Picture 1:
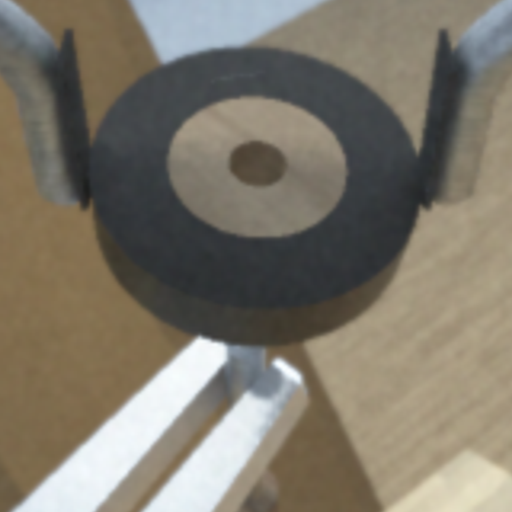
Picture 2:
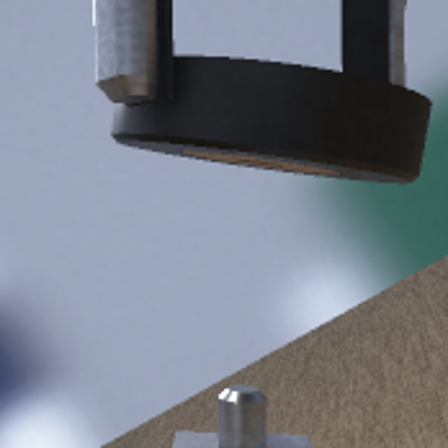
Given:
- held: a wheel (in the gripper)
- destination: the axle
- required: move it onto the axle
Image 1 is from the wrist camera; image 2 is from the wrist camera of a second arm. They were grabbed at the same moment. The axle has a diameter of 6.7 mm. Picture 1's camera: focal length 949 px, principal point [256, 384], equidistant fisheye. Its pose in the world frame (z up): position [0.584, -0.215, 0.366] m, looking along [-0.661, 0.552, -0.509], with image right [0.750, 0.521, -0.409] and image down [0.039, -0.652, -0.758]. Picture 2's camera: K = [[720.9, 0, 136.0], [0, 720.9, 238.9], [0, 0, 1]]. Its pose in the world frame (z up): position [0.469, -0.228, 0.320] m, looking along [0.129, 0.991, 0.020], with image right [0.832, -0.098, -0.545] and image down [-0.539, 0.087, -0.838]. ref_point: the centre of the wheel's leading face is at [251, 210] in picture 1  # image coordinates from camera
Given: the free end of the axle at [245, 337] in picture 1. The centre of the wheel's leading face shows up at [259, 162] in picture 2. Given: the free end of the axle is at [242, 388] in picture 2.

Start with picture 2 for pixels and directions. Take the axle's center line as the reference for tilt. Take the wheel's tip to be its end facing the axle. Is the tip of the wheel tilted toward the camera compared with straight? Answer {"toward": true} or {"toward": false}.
{"toward": false}

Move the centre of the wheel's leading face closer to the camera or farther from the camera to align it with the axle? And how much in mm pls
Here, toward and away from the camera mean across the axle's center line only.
0 mm

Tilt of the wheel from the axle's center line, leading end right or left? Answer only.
left
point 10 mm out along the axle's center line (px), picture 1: [244, 299]
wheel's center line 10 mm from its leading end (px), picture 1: [257, 163]
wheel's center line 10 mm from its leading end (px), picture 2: [270, 89]
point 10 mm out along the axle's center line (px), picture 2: [243, 317]
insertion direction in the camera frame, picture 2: [0.00, 1.00, 0.03]
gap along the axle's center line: 31 mm
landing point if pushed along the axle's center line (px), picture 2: [257, 389]
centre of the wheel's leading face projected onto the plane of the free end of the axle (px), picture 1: [252, 346]
